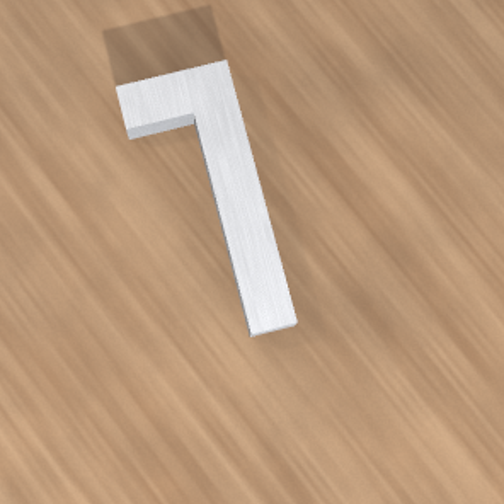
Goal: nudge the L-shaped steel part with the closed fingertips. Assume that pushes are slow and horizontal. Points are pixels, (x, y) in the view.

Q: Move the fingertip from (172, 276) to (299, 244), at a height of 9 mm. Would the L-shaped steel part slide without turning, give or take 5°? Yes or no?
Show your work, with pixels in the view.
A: In the view, it goes mostly right.
The center of mass is at (221, 178).
The push's line passes below the center of mass.
Pushing right, below the center of mass, turns it counterclockwise.
Answer: No
